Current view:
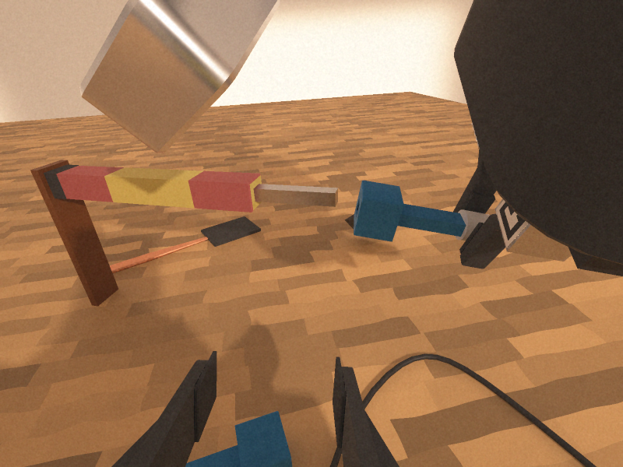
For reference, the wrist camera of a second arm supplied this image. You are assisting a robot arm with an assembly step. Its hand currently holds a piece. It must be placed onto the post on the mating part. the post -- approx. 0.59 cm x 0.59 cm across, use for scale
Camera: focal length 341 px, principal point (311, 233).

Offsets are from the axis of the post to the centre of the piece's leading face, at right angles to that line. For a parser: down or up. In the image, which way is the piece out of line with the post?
down
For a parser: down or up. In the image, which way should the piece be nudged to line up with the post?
up
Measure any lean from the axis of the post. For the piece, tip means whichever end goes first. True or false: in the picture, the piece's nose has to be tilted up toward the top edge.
False
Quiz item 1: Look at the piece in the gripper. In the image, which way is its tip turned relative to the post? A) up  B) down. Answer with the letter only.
A
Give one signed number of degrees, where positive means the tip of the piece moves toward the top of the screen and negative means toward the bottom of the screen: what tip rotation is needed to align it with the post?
-6.2
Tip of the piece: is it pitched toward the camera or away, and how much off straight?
Toward, 12.3°
